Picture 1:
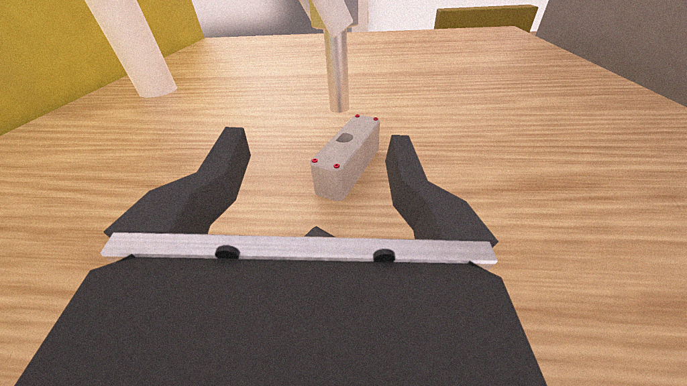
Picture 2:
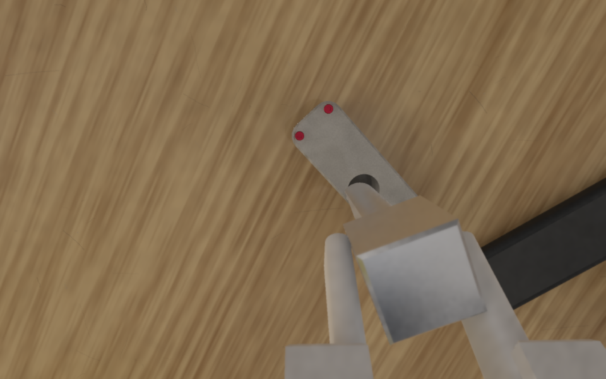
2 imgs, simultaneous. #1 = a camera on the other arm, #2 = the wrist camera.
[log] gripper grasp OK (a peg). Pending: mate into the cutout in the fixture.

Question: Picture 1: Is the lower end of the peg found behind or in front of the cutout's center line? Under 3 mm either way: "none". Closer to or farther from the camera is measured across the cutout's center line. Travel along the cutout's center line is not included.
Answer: Behind
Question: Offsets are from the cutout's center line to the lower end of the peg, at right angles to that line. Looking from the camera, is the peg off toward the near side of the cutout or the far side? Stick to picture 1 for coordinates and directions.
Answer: Far side
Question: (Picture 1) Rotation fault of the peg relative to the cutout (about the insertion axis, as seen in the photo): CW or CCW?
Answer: CW
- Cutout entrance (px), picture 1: (343, 137)
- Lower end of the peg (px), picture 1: (339, 108)
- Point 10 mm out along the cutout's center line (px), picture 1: (343, 128)
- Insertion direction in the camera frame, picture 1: [0.05, 0.75, 0.66]
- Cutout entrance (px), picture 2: (363, 190)
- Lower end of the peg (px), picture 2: (359, 200)
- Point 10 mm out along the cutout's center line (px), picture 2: (366, 193)
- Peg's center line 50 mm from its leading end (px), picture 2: (382, 230)
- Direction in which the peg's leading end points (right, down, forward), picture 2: [-0.01, -0.19, 0.98]
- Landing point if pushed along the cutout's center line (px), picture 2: (351, 190)
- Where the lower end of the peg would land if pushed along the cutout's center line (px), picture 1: (341, 134)
